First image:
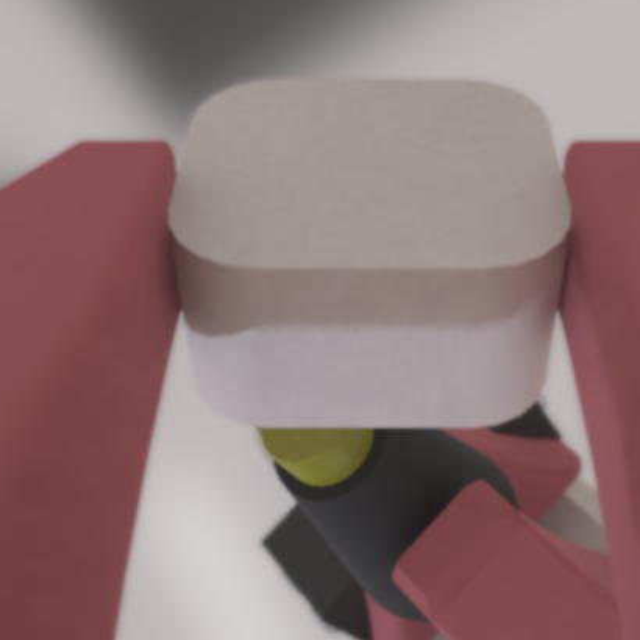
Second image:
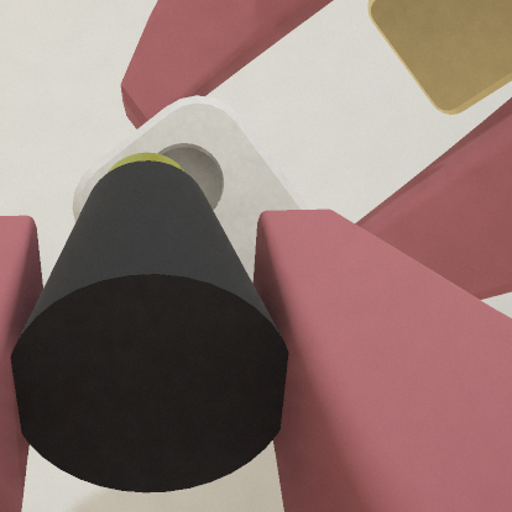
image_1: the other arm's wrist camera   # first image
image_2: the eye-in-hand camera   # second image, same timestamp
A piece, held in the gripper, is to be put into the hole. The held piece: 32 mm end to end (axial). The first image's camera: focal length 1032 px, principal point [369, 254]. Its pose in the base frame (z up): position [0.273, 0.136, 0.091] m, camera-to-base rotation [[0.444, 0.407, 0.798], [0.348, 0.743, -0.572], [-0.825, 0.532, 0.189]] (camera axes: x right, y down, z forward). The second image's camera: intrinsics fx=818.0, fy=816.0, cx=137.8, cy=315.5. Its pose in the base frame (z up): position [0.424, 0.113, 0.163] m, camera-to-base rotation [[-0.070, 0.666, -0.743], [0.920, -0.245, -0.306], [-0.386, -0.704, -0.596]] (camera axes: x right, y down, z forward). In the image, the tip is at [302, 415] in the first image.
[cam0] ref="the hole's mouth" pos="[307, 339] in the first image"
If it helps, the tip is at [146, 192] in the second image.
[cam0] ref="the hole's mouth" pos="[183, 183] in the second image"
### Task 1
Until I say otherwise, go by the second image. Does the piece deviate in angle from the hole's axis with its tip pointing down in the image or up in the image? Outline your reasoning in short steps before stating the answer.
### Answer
Tip at [146, 192]
30 mm back along its center line: [149, 377]
If it were straight, that would be at [122, 177]
The difference has a component of 203.5 px down in the image
At about 13.99 px/mm, that's 203.5 / 13.99 = 14.5 mm
Its rear end leans asin(14.5 / 30) = 29° that way, so its tip points up in the image
Final answer: up
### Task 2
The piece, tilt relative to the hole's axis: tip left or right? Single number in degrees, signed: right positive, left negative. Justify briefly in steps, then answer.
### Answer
Tip at [146, 192]
30 mm back along its center line: [149, 377]
If it were straight, that would be at [122, 177]
The difference has a component of 23.4 px right
At about 14.02 px/mm, that's 23.4 / 14.02 = 1.7 mm
Its rear end leans asin(1.7 / 30) = 3° that way, so its tip points left
Final answer: -3
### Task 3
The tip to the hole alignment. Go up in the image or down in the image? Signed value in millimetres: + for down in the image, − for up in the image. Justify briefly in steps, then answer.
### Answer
Tip at [146, 192], hole at [183, 183]
Gap along the axis ≈ 13.3 mm
Pushed straight in, it lands at [152, 195]
Its miss has a component of 12.0 px down in the image
Scale that way ≈ 8.4 px/mm
Offset = 12.0 / 8.4 = 1.4 mm
Final answer: -1.4
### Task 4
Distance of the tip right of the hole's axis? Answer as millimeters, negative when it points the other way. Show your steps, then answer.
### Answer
Tip at [146, 192], hole at [183, 183]
Gap along the axis ≈ 13.3 mm
Pushed straight in, it lands at [152, 195]
Its miss has a component of 31.5 px left
Scale that way ≈ 8.33 px/mm
Offset = 31.5 / 8.33 = 3.8 mm
Final answer: -3.8
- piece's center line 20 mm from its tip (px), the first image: [390, 491]
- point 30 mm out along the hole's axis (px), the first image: [318, 560]
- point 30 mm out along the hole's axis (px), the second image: [180, 168]
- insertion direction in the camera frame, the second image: [0.06, -0.12, 0.99]
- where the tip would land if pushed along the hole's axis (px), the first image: [295, 307]
